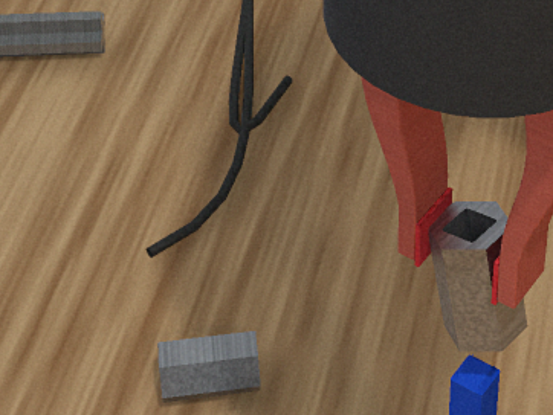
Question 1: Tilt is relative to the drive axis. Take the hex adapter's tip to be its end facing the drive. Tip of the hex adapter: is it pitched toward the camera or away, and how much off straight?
Toward, 8°
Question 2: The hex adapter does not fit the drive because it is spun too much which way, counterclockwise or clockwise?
clockwise
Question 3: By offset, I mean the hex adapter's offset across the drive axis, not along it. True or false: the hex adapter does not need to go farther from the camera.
True
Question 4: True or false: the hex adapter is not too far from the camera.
False
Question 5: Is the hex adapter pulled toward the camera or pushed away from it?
pushed
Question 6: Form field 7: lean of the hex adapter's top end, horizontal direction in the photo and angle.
Left, 10°
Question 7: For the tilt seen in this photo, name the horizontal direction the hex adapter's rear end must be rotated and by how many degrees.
Right, 10°
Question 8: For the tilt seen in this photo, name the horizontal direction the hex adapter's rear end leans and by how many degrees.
Left, 10°
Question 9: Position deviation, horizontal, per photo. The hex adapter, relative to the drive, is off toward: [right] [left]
Right
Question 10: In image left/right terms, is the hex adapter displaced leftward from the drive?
No
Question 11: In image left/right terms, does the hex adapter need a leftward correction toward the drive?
Yes
